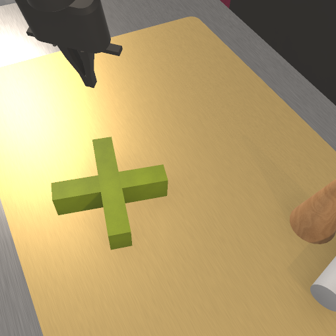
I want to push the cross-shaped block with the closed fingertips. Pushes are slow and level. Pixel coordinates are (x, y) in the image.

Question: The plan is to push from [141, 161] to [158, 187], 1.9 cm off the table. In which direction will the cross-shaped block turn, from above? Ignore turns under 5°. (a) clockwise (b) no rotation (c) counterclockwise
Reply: a
